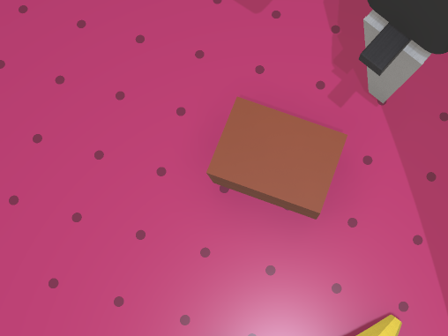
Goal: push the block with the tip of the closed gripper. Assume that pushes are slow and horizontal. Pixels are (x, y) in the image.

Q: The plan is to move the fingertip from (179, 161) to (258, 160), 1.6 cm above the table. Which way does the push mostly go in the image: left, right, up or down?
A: right

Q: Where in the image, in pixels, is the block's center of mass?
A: (277, 159)

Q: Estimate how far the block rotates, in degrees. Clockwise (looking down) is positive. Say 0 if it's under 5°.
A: 0
